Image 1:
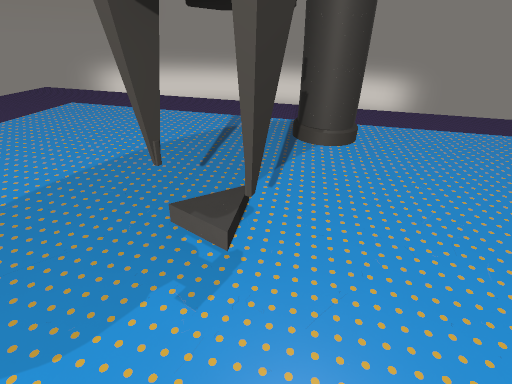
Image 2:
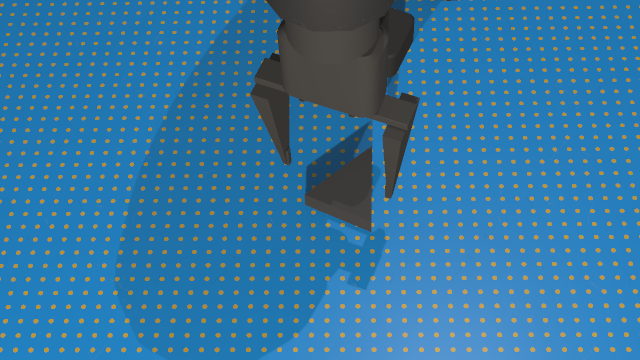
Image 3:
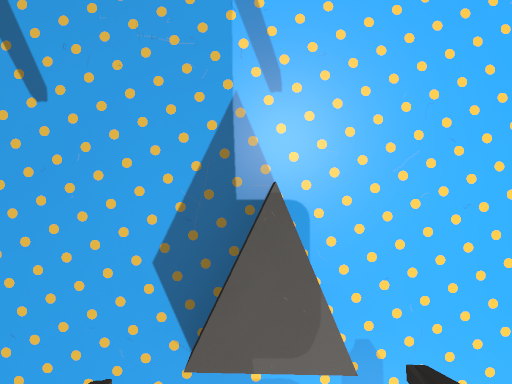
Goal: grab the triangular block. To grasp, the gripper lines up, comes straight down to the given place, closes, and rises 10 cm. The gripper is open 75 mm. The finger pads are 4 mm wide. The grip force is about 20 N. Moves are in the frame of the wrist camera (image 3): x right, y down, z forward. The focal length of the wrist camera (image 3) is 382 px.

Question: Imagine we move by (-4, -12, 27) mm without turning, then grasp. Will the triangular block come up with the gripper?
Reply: Yes
